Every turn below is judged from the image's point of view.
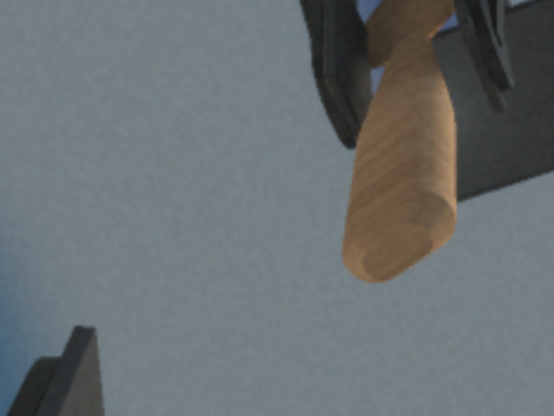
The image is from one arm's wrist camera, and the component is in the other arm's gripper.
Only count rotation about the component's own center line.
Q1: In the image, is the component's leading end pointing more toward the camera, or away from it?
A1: toward
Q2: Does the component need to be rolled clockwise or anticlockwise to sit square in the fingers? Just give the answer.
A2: clockwise
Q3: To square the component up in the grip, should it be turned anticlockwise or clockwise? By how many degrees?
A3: clockwise, 16°
